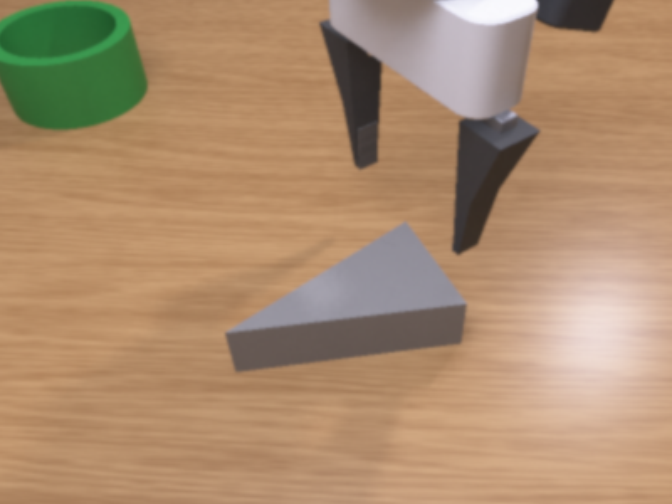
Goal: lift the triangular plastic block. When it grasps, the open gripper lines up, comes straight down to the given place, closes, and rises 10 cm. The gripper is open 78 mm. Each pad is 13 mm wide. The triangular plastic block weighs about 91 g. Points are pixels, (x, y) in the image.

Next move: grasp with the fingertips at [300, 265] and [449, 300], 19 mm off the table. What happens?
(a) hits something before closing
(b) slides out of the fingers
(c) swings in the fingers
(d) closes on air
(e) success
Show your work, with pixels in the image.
Way in: a finger hits the triangular plastic block at [447, 295].
Answer: a
